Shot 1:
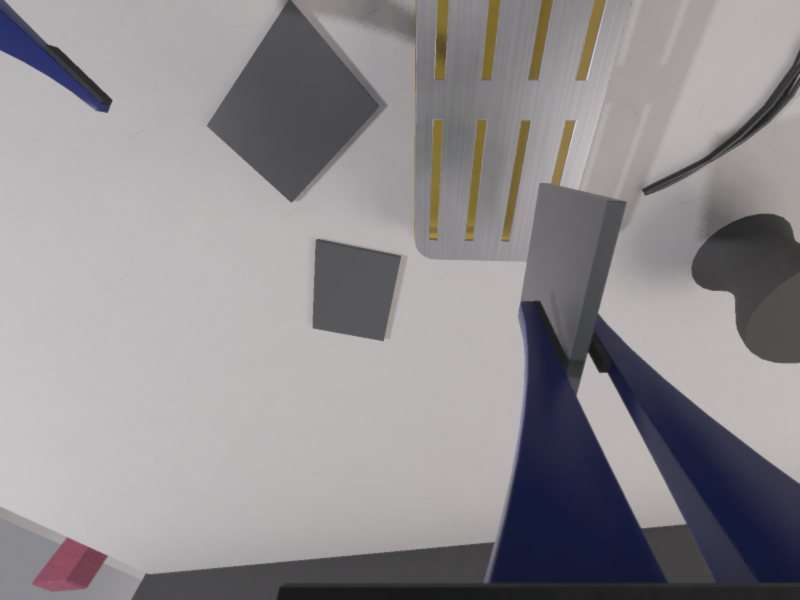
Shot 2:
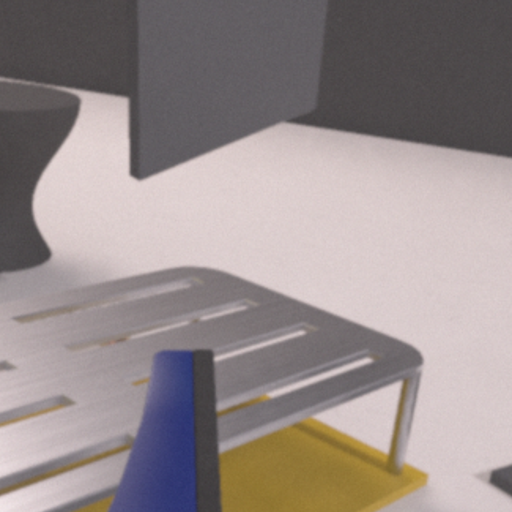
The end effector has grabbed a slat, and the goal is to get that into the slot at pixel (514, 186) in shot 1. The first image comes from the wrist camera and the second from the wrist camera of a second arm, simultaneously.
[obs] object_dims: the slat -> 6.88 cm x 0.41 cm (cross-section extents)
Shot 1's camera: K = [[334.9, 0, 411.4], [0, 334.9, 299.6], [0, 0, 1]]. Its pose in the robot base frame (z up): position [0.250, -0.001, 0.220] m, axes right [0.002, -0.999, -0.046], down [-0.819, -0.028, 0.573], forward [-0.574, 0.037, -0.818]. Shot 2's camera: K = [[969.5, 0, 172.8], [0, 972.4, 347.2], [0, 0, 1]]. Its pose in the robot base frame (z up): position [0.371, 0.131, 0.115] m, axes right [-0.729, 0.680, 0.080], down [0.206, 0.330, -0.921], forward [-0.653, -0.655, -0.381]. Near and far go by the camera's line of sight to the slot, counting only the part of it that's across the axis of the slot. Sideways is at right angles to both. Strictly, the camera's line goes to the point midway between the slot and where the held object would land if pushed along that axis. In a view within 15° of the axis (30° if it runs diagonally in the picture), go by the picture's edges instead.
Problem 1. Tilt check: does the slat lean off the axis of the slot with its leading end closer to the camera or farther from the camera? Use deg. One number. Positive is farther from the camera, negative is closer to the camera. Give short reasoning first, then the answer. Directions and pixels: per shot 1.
Leading end at (532, 255)
50 mm back along its center line: (550, 287)
If it were straight, that would be at (564, 316)
The difference has a component of 28.5 px closer to the camera
At about 2.1 px/mm, that's 28.5 / 2.1 = 13.6 mm
Its tail end leans asin(13.6 / 50) = 16° that way, so its leading end points farther from the camera
Answer: 16
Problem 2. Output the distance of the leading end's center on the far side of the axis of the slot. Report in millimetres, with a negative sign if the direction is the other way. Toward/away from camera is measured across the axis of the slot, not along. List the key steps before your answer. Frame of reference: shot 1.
Shot 1: leading end at (532, 255), slot at (514, 186)
Shot 2: leading end at (228, 140), slot at (168, 323)
Let g be the gap along the axis, d the offset away from shot 1's camera, and s the offset to the right in shot 1
s ≈ -10.4 mm
In shot 1 it looks 32.5 mm out along the axis: 0.36 g + 0.93 d + 0.06 s = 32.5
In shot 2 it looks 52.0 mm out along the axis: 0.93 g + 0.35 d + 0.05 s = 52.0
Solving: g = 50.4 mm, d = 16.1 mm
Answer: 16.1
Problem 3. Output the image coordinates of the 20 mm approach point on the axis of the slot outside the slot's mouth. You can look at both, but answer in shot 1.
(522, 197)
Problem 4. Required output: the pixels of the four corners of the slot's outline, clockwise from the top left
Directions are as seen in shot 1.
(521, 120), (531, 120), (509, 241), (501, 241)
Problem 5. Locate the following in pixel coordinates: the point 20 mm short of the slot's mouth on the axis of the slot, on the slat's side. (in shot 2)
(173, 255)
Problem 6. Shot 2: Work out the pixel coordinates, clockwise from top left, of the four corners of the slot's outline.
(64, 345), (245, 299), (257, 304), (75, 352)
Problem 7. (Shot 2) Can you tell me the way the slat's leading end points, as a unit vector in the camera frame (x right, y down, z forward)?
[-0.01, 0.79, 0.61]
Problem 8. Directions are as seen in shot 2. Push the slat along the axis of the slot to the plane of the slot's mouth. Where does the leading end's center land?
(211, 309)
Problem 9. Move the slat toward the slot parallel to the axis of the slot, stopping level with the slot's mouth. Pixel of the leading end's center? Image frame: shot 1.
(512, 218)
